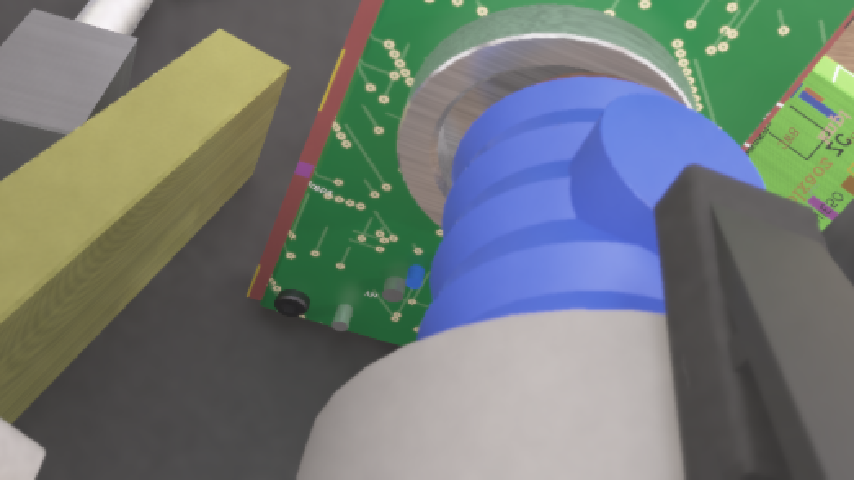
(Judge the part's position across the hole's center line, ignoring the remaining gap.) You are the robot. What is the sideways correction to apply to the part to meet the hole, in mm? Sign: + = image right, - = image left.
-5 mm
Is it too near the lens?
Yes
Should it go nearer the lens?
No
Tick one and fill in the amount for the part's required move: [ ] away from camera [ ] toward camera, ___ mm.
Away from camera, 2 mm
